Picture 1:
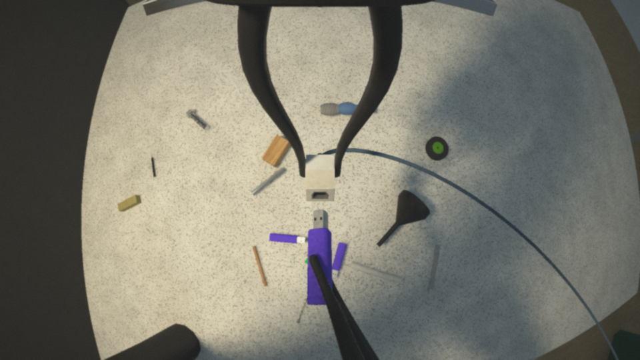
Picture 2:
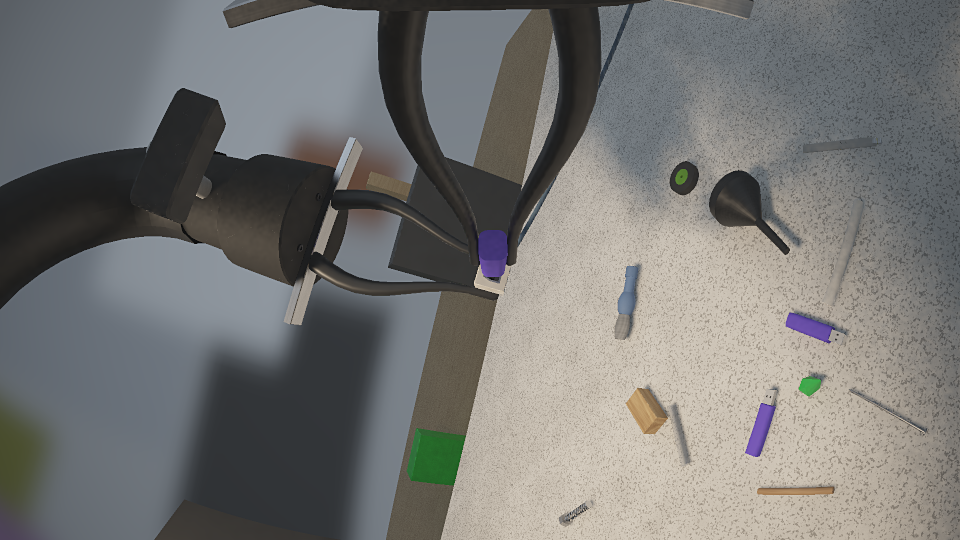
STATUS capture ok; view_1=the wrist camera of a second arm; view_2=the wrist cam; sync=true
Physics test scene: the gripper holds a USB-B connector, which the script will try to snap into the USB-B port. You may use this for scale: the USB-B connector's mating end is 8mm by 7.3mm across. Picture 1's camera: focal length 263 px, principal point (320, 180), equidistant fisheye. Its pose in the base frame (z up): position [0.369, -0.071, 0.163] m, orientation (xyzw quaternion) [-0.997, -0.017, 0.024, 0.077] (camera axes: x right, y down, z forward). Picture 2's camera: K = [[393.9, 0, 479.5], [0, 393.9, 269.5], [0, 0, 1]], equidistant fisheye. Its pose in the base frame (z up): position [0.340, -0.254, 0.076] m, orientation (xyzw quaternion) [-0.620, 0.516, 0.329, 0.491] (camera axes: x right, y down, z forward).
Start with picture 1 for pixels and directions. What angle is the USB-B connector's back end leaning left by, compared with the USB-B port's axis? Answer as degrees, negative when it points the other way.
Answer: 0
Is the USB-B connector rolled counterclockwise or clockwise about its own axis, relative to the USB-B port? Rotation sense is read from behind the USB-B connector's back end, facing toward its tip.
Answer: counterclockwise
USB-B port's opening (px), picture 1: (319, 195)
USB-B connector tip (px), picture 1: (319, 212)
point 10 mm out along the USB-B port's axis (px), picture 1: (319, 210)
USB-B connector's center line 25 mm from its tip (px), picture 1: (319, 253)
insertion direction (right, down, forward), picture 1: [0.00, -0.86, 0.51]
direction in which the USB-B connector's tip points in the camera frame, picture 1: [0.00, -0.86, 0.51]
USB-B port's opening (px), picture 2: (493, 272)
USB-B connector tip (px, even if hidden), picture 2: (493, 268)
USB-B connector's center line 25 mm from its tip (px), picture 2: (493, 259)
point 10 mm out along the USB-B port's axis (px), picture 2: (493, 269)
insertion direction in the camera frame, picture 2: [0.03, 0.16, 0.99]
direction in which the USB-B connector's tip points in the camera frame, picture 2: [0.03, 0.16, 0.99]
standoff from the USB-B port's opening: 11.1 mm
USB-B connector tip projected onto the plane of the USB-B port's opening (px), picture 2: (493, 272)
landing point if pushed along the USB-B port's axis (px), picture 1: (319, 195)
